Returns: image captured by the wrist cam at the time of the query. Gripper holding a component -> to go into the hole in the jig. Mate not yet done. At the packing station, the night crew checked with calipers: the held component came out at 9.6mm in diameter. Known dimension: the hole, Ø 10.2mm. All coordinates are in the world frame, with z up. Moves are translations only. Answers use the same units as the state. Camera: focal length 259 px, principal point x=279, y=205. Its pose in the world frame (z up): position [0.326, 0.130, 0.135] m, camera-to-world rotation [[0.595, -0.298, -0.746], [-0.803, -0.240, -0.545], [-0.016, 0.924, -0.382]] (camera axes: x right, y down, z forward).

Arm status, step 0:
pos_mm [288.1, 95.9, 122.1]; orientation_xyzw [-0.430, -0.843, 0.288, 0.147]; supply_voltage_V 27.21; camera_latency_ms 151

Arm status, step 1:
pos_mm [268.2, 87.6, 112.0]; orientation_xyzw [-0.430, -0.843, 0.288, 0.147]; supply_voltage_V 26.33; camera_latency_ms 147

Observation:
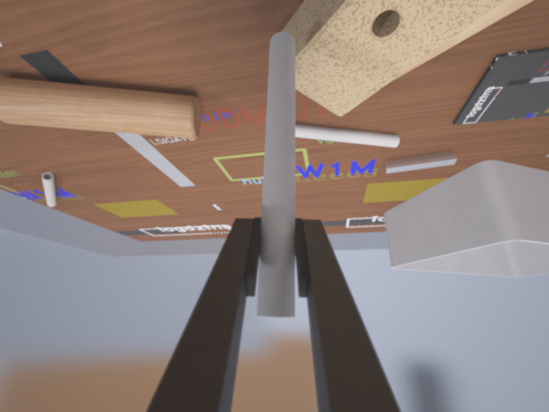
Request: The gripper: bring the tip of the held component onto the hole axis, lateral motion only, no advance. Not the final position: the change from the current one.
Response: [24.6, -31.4, 0.0]
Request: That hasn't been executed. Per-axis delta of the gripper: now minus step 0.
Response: [-19.9, -8.3, -10.1]
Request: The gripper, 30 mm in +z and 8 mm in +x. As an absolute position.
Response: [276.2, 87.6, 142.0]
